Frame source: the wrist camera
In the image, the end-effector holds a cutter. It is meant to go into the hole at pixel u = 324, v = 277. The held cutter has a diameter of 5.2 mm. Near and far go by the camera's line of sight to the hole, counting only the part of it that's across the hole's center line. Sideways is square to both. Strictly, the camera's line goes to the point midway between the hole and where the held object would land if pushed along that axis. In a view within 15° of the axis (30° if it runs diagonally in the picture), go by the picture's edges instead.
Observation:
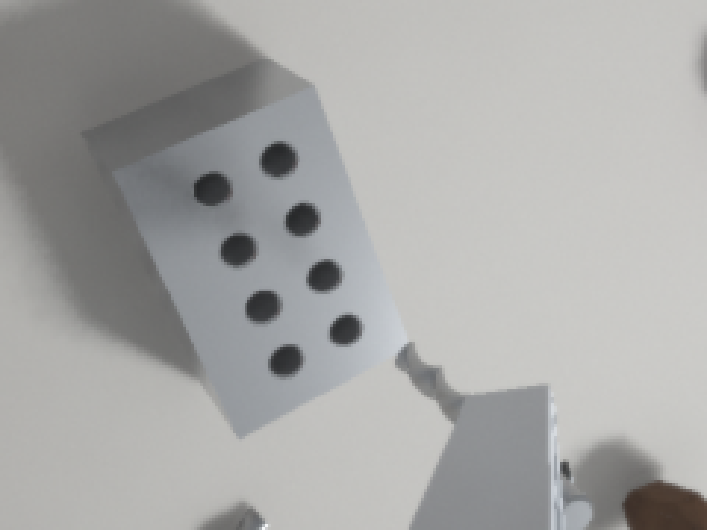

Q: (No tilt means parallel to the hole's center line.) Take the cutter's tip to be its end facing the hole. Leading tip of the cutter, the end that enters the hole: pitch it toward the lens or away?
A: Toward the lens

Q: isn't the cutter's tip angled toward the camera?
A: no

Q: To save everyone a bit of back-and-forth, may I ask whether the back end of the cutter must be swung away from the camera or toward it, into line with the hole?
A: Away

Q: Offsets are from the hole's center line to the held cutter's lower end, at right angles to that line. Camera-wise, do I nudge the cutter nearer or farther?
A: nearer
